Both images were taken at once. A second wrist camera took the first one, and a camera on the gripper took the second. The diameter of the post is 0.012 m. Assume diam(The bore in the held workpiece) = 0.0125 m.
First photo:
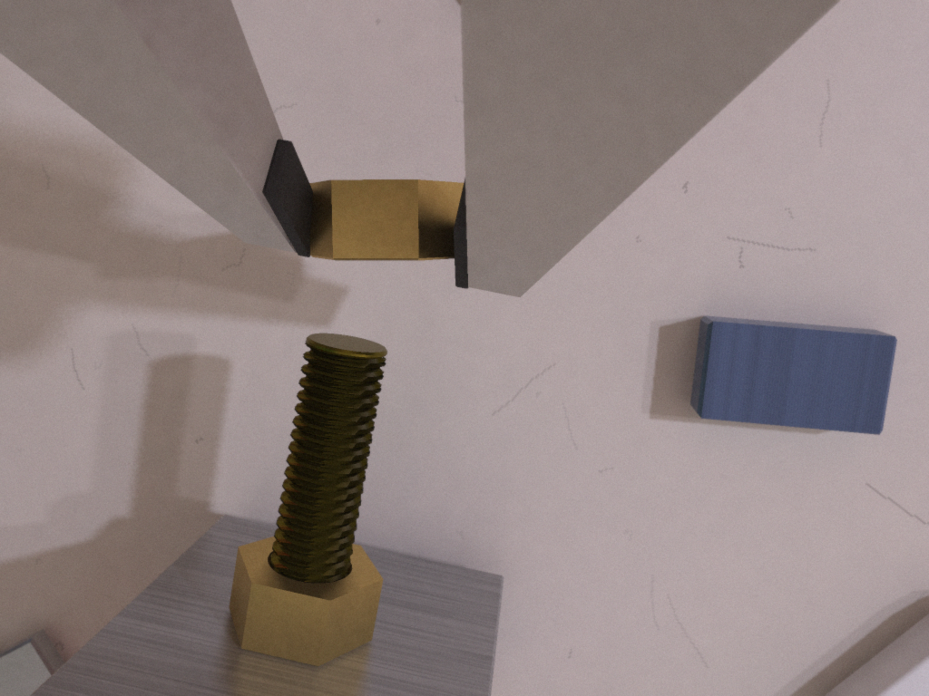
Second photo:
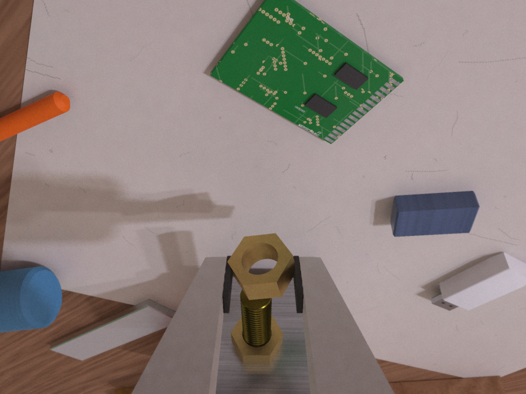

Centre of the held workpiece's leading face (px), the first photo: (388, 257)
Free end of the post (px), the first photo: (347, 342)
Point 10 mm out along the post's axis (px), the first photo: (359, 272)
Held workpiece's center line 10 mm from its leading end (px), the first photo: (387, 184)
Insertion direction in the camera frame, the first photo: [-0.19, 0.97, 0.17]
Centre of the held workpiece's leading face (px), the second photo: (265, 274)
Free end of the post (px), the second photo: (255, 294)
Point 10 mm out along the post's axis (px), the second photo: (255, 281)
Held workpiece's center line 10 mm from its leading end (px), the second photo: (259, 258)
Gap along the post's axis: 12.7 mm
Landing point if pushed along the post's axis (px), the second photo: (265, 291)
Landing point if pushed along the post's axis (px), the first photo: (372, 345)
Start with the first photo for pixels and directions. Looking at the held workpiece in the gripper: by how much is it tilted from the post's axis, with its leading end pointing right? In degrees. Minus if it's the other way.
+11
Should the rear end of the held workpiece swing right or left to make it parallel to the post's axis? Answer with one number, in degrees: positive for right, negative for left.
+11
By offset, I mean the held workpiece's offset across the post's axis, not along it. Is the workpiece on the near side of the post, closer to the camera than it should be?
No
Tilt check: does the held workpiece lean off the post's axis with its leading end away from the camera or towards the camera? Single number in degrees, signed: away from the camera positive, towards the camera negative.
-2
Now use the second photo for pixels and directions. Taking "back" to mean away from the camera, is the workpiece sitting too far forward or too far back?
too far back
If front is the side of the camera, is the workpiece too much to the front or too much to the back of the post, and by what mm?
Too much to the back, 1.2 mm.
